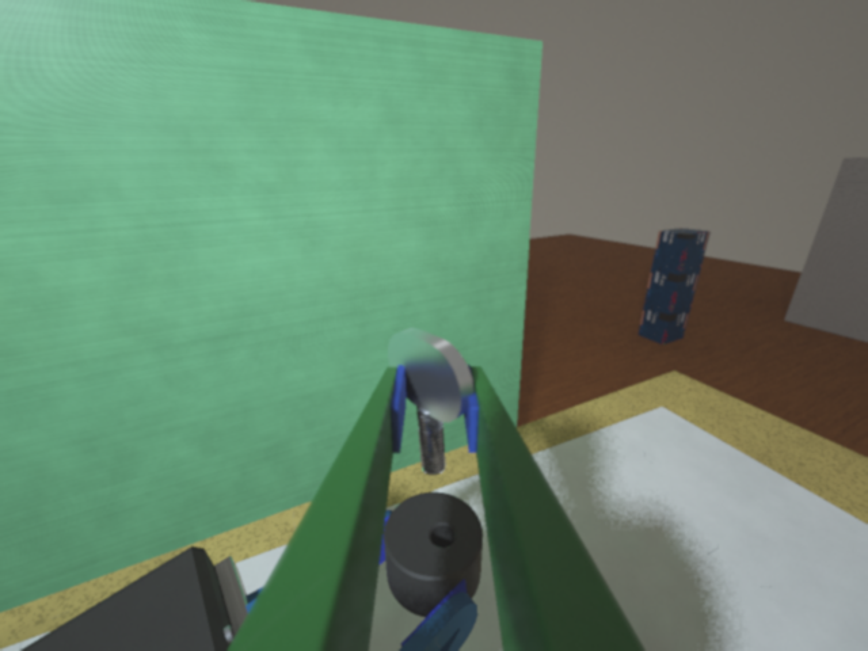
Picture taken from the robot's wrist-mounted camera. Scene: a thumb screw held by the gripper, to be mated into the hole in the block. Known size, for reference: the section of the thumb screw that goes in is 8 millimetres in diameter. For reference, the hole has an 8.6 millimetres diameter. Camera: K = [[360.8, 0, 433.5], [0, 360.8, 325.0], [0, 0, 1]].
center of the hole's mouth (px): (443, 534)
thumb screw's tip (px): (433, 466)
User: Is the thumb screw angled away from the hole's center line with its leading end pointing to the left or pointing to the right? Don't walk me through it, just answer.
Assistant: right
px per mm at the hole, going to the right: 2.9
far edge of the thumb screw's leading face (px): (433, 458)
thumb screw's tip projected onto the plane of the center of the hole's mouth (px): (434, 533)
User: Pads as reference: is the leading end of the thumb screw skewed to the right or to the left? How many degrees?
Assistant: right, 3 degrees
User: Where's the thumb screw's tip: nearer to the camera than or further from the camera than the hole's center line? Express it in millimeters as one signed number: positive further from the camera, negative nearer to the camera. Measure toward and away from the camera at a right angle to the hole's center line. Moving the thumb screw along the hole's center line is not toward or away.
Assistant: 0.5
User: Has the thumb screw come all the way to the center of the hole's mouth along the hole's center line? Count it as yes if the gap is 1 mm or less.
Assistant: no
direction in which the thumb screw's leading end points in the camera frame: [0.05, 0.93, 0.36]
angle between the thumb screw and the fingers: 90 degrees
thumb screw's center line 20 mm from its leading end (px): (429, 413)
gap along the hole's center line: 29.0 mm
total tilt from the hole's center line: 3 degrees
